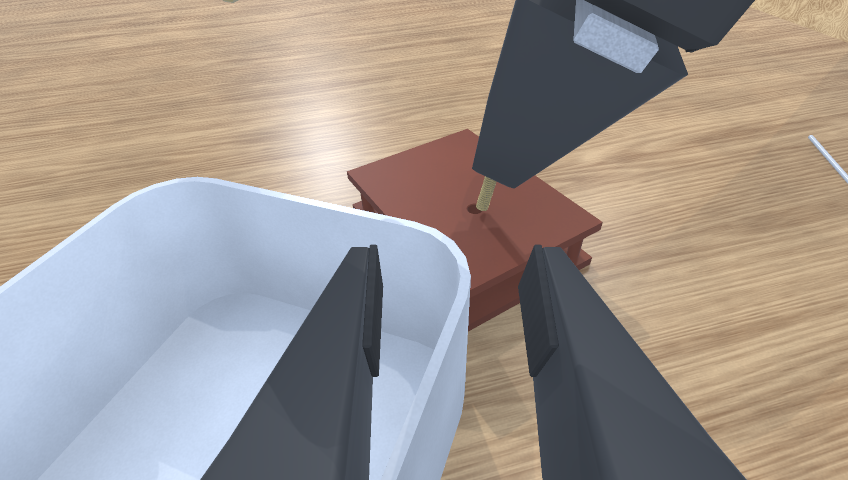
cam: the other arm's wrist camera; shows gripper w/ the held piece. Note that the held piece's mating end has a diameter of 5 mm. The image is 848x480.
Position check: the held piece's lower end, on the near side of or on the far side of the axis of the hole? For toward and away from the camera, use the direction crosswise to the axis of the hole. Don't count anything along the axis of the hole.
Near side
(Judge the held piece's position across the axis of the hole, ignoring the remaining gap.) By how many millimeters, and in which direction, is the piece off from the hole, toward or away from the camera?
2 mm toward the camera
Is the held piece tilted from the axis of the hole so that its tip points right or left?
Left
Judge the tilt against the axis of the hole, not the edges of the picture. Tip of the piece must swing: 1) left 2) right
2
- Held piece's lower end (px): [481, 207]
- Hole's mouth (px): [474, 208]
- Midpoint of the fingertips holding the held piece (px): [496, 165]
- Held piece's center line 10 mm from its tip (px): [488, 187]
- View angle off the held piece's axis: 56 degrees
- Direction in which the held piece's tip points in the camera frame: [-0.16, 0.75, 0.64]
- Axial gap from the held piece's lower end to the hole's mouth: 2 mm
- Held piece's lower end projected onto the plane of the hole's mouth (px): [481, 211]
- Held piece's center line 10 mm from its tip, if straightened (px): [483, 187]
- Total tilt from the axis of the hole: 12 degrees
